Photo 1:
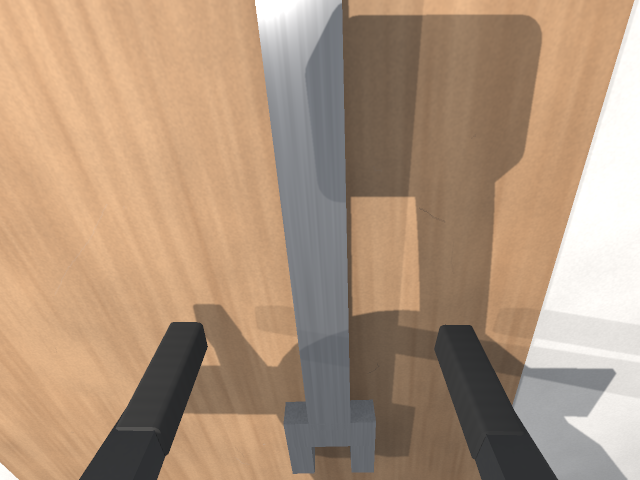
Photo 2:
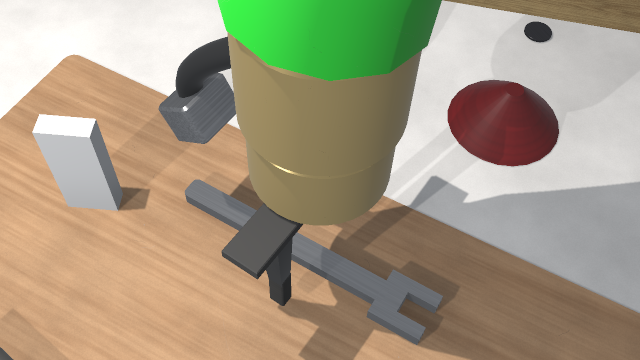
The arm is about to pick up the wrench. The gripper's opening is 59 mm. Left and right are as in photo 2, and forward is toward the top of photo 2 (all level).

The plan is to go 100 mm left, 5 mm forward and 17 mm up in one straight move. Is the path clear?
Yes.
